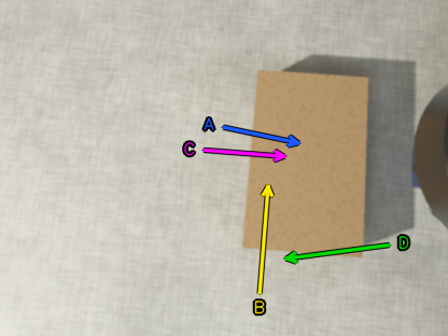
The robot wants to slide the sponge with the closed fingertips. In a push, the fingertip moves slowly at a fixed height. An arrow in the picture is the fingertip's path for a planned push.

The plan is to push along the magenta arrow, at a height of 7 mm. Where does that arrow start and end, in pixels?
From (204, 150) to (283, 156)

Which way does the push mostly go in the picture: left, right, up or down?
right

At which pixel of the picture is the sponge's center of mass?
(306, 160)

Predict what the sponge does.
It slides along with almost no turn.
